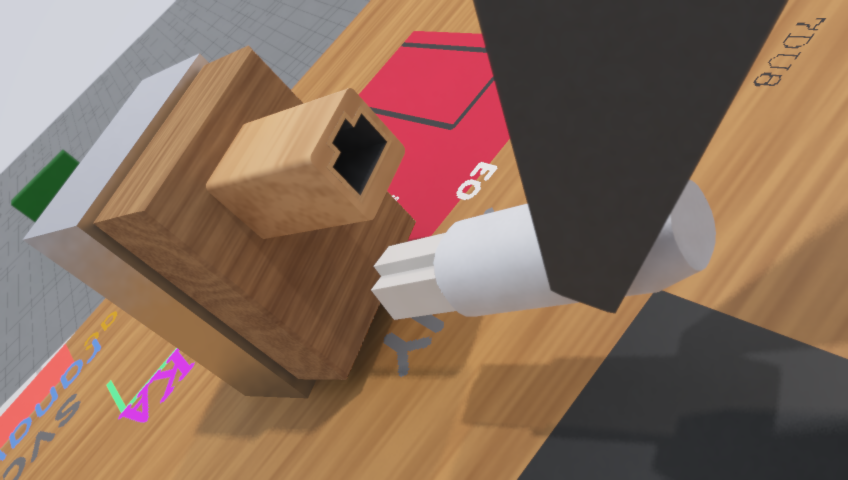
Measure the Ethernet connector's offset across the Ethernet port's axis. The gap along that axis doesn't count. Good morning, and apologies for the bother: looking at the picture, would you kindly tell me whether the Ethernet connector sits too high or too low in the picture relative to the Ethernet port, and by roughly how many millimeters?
Too low, by 21.9 mm

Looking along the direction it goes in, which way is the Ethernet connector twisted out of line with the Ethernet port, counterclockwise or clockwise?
It's twisted 13° clockwise out of line.

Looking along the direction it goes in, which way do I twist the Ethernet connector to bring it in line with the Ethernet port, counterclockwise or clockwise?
Twist it 13° counterclockwise.

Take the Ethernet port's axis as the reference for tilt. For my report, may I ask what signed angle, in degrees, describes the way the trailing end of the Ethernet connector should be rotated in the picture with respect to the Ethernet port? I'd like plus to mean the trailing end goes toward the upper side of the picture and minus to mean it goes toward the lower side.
-4°

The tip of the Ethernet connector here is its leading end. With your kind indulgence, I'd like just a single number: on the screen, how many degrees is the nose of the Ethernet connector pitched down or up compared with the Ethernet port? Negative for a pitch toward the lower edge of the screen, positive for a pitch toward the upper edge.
-4°

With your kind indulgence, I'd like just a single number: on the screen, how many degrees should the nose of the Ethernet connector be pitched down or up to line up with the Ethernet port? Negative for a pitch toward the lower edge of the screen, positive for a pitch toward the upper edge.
+4°

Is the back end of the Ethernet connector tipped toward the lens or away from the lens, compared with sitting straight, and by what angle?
Toward the lens, 3°
